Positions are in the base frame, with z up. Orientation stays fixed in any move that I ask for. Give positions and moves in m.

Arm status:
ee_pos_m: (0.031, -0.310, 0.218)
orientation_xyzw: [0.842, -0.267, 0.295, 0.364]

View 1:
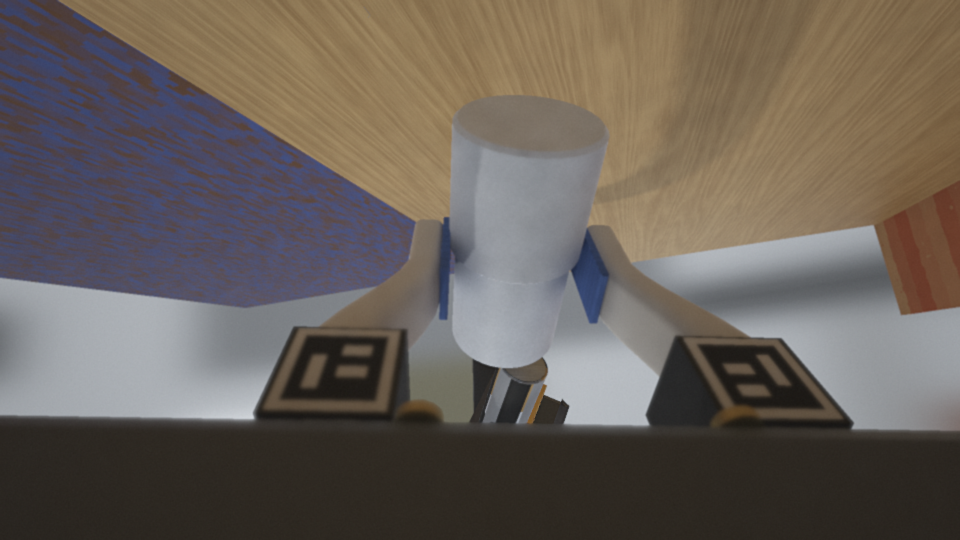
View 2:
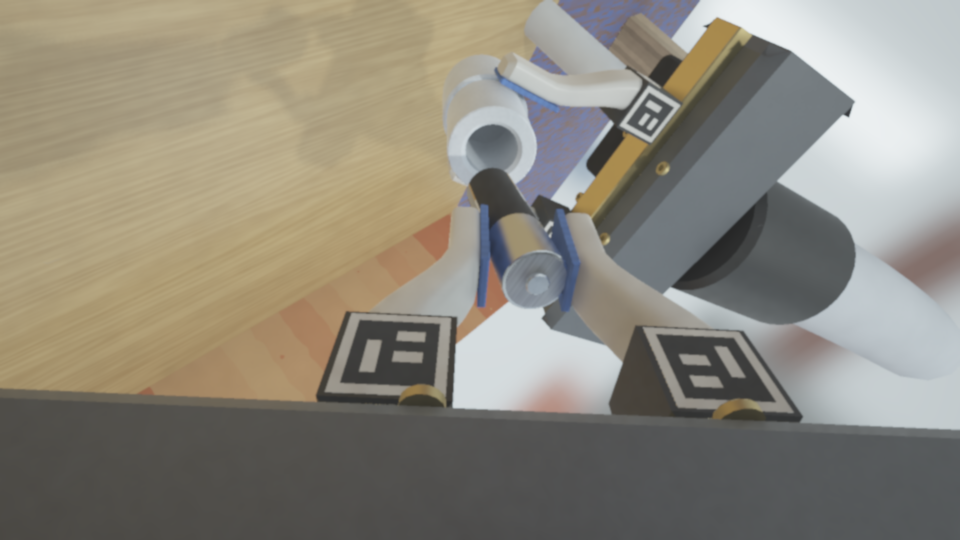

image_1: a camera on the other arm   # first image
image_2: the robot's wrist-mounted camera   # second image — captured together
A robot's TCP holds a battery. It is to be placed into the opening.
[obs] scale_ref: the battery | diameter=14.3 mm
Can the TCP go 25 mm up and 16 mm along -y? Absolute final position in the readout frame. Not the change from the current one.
(0.031, -0.326, 0.243)
